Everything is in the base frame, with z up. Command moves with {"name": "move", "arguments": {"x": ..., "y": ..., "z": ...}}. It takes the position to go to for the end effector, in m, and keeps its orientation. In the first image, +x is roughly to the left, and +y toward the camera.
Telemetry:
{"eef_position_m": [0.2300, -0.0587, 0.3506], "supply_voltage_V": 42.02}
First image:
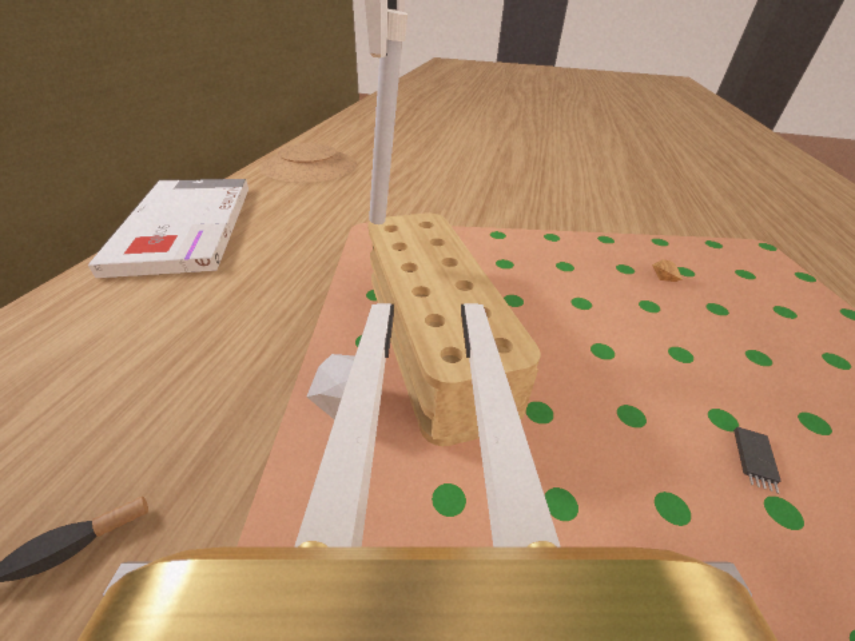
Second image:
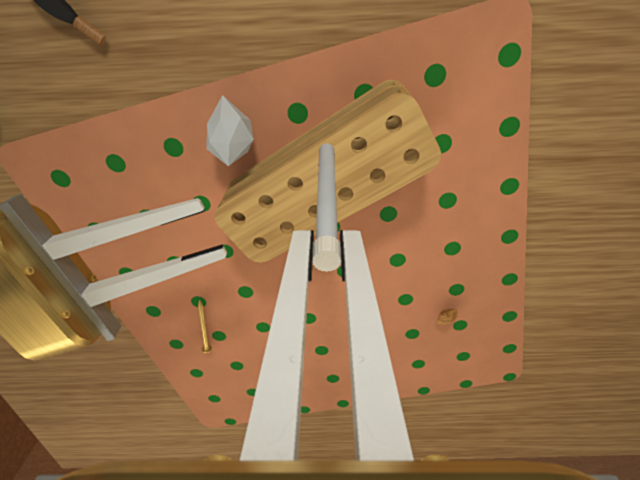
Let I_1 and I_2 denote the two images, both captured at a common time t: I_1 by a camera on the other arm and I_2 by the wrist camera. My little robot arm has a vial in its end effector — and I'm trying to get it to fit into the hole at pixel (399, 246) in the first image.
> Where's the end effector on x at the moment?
0.2300
